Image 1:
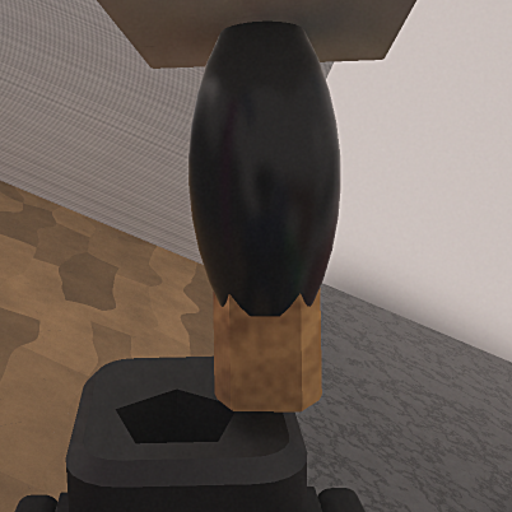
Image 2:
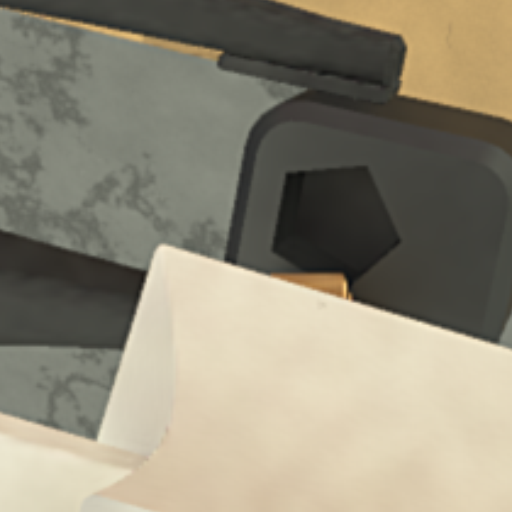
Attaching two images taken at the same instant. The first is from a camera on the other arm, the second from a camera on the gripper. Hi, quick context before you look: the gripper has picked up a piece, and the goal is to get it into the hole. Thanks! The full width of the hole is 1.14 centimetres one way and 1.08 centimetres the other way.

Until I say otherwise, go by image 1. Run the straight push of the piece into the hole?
Not yet. Tilt the piece's back end 14° nearer to the camera, pivoting on its tip. Turn it 7° anticlockwise, as seen from its back end. Shift the piece 8 mm to the left. Then guide it straight in.
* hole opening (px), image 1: (176, 416)
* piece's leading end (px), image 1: (267, 402)
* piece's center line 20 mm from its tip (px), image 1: (264, 179)
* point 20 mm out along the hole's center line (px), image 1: (170, 200)
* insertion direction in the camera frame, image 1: [0.03, 0.97, 0.23]
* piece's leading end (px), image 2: (307, 319)
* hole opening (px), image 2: (333, 225)
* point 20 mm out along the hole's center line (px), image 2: (273, 278)
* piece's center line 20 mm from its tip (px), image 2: (310, 405)
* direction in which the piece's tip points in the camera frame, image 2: [0.01, -0.22, 0.98]
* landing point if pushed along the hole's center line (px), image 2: (310, 315)
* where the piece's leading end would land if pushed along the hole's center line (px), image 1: (267, 416)
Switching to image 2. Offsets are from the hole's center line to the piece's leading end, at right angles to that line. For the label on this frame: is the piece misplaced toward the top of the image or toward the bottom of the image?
Bottom
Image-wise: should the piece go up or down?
Up
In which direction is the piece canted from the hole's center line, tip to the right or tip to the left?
left
